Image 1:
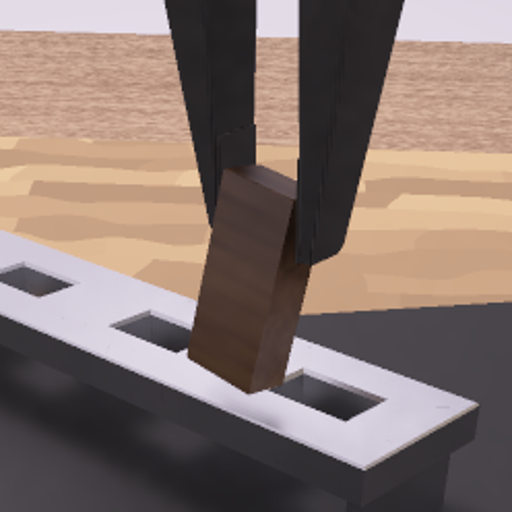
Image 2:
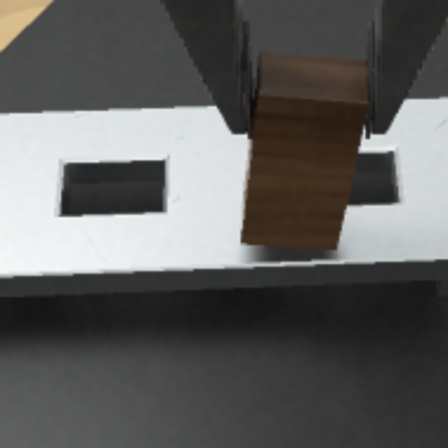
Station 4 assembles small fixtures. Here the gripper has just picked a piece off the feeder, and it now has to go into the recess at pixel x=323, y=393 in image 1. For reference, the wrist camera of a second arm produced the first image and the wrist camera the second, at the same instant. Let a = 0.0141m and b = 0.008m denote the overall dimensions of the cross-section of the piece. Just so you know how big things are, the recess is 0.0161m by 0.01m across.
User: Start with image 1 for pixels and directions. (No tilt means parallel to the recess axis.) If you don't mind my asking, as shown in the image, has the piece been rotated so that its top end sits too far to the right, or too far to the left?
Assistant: Its top end sits 9° too far to the right.

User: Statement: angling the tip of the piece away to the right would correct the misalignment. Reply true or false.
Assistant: true

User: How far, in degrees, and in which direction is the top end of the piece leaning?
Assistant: 9° to the right

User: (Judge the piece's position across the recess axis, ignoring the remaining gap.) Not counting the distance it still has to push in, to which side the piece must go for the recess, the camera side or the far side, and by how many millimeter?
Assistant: To the far side, 3 mm.

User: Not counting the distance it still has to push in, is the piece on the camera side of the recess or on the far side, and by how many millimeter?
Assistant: On the camera side, 3 mm.

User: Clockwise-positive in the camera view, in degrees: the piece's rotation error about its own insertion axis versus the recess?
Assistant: 3°

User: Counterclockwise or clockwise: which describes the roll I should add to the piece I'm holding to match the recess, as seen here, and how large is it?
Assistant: Counterclockwise, 3°.

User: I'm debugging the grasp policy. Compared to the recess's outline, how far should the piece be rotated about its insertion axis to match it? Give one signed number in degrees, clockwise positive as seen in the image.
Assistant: -3°

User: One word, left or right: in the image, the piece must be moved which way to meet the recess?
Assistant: right

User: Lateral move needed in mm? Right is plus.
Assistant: 15 mm

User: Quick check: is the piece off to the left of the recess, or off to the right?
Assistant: It's off to the left.
